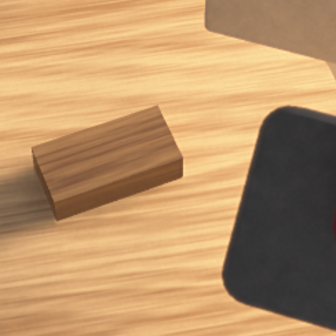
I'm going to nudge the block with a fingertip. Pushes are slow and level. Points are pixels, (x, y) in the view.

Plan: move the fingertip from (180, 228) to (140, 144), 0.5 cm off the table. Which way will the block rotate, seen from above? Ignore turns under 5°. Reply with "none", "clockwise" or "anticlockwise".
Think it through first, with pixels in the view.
In the view, it goes mostly up.
The center of mass is at (107, 162).
The push's line passes right of the center of mass.
Pushing up, right of the center of mass, turns it counterclockwise.
Answer: anticlockwise
